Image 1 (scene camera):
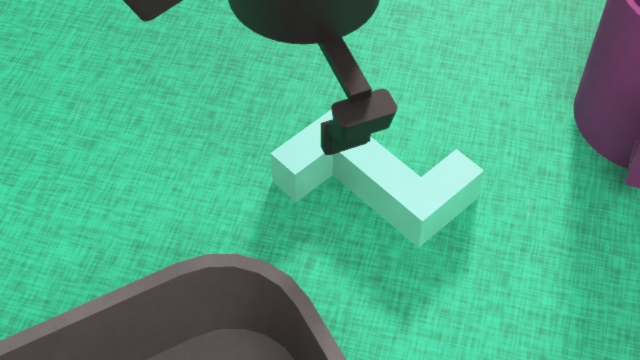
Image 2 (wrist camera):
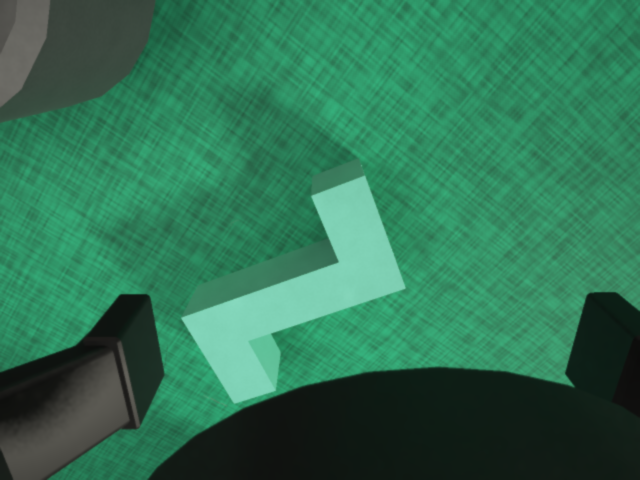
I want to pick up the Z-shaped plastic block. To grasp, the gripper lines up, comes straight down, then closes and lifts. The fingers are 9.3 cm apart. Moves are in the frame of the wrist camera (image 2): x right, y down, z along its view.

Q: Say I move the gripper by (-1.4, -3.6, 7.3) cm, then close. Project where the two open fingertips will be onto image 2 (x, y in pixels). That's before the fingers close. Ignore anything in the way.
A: (192, 203) and (430, 202)

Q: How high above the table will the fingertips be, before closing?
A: 0.8 cm

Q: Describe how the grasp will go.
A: It's held firmly, and lifts cleanly.
